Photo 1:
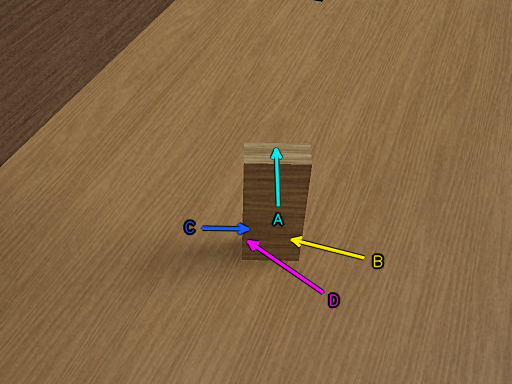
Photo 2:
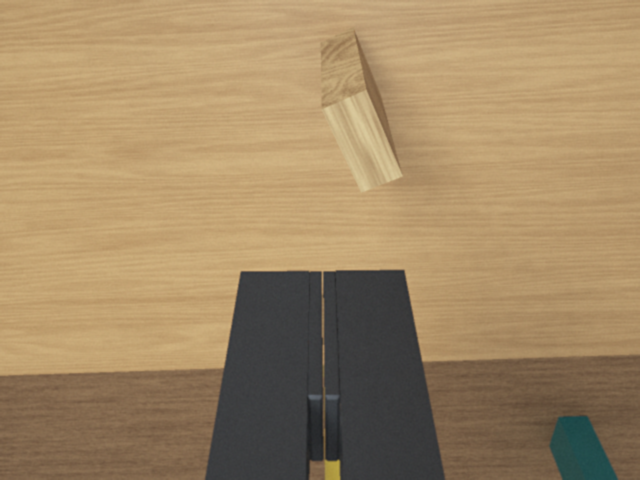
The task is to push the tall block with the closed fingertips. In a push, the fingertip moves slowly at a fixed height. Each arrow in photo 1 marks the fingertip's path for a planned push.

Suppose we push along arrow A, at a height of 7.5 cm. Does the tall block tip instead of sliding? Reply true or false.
true
